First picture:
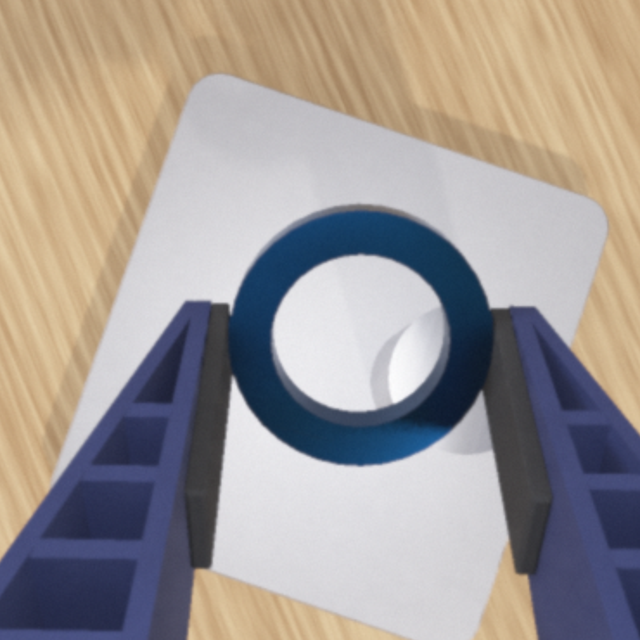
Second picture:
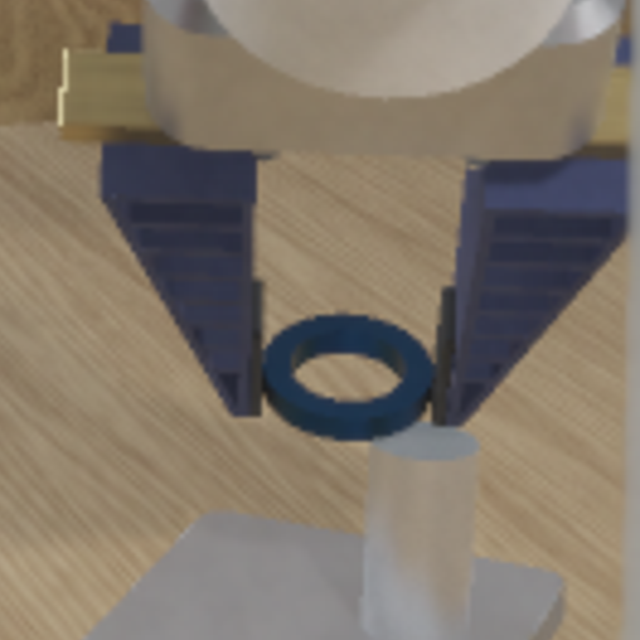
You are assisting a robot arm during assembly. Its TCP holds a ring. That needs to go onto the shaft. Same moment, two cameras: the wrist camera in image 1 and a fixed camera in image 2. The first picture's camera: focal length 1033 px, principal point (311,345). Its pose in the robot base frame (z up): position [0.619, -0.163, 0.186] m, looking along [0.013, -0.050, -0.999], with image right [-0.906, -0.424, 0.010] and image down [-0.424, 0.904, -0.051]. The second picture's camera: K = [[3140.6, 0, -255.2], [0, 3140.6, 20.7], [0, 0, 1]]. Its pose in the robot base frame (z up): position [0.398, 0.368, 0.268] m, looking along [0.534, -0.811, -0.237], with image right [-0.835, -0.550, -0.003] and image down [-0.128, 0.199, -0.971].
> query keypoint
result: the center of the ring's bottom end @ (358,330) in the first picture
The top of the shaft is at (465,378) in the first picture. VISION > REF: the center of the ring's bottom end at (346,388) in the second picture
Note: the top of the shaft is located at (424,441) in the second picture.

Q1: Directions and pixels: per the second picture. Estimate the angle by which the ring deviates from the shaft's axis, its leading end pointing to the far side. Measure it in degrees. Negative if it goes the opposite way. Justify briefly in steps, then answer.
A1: If it were straight, the ring would be seen about 70° from end-on
It's seen about 51° from end-on
Its rear end leans 70 - 51 = 19° to the near side, so its leading end points to the far side
Final answer: 19
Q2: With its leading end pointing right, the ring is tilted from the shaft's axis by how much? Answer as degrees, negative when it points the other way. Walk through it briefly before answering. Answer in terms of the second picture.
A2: Leading end at (346,388)
10 mm back along its center line: (348,347)
If it were straight, that would be at (348,339)
The difference has a component of 0.4 px right
At about 5.31 px/mm, that's 0.4 / 5.31 = 0.1 mm
Its rear end leans asin(0.1 / 10) = 1° that way, so its leading end points left
Final answer: -1
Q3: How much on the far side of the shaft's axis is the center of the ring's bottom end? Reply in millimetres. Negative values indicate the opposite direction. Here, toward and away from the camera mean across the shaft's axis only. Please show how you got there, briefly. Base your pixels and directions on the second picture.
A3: Leading end at (346,388), shaft at (424,441)
Gap along the axis ≈ 7.7 mm
Pushed straight on, it lands at (344,426)
Its miss has a component of 9.0 px to the far side
Scale that way ≈ 1.86 px/mm
Offset = 9.0 / 1.86 = 4.8 mm
Final answer: 4.8
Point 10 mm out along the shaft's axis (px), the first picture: (478,376)
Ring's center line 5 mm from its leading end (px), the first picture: (360,341)
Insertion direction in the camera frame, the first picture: [-0.01, 0.05, 1.00]
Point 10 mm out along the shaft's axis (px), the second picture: (426,391)
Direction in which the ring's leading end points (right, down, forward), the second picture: [0.06, 0.85, 0.53]
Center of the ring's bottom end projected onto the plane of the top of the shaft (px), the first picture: (355,334)
